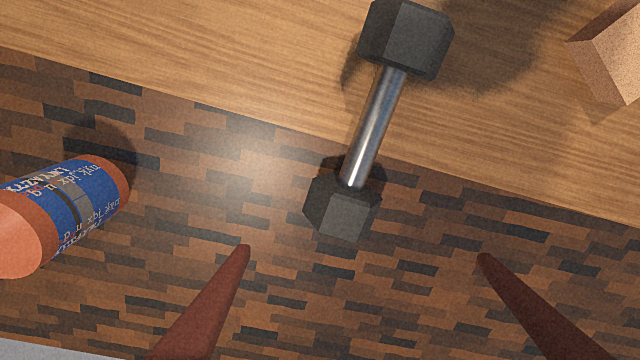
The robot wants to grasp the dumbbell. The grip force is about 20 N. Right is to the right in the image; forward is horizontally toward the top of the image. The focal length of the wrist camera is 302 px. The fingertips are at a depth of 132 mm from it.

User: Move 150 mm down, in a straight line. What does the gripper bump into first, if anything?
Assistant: Nothing

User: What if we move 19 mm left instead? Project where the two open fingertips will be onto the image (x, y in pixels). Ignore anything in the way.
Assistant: (208, 250) and (433, 258)

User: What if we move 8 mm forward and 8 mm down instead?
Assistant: (253, 226) and (471, 234)

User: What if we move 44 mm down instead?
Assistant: (268, 207) and (440, 213)
